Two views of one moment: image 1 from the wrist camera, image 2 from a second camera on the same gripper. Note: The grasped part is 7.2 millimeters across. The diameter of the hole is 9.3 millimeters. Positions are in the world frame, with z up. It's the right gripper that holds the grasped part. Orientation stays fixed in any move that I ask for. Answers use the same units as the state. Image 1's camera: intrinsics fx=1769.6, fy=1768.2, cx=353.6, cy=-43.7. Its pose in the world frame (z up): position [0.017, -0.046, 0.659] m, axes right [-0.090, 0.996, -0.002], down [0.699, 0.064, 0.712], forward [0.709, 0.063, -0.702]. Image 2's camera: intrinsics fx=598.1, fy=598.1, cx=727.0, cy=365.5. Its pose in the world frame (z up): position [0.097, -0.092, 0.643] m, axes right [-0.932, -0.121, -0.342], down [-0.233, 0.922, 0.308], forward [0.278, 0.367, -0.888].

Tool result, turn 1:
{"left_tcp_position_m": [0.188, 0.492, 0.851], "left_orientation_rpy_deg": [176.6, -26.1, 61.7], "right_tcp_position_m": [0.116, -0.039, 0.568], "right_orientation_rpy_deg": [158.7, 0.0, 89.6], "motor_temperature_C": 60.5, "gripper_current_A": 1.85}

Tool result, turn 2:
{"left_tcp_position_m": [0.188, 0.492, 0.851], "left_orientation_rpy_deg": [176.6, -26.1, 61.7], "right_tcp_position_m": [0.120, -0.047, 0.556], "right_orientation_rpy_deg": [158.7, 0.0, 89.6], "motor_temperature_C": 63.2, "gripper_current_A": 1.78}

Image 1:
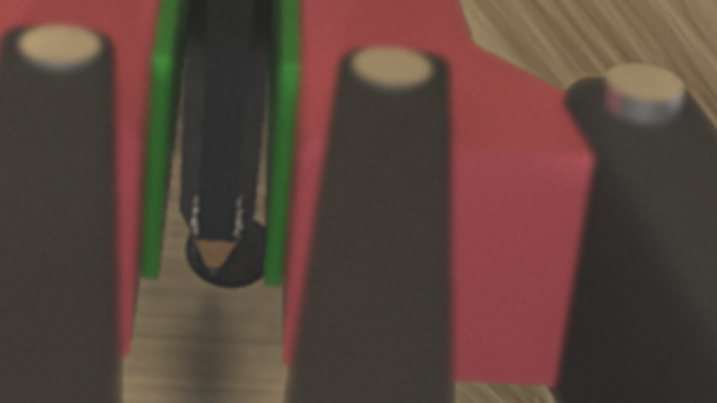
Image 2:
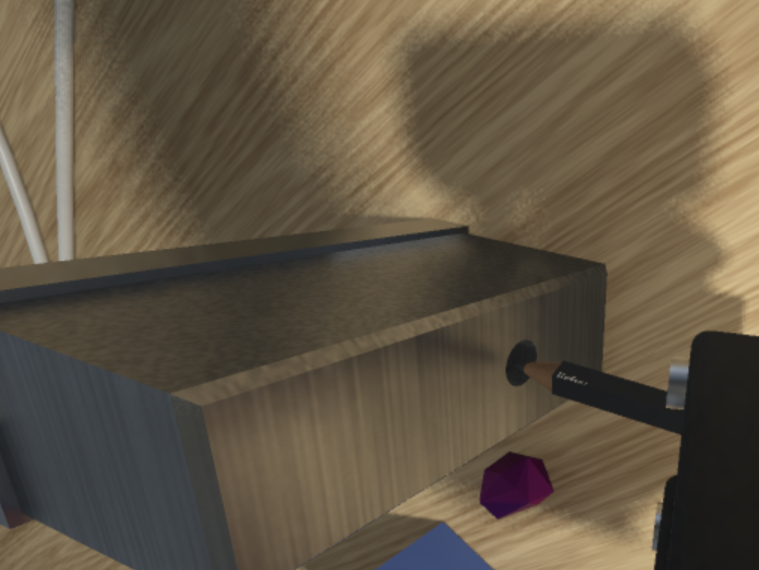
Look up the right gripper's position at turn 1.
[0.116, -0.039, 0.568]

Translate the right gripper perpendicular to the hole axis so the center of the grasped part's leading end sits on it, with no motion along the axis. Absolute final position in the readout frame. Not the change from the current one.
[0.120, -0.045, 0.552]

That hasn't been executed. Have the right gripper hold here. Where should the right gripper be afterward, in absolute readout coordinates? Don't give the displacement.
[0.120, -0.047, 0.556]
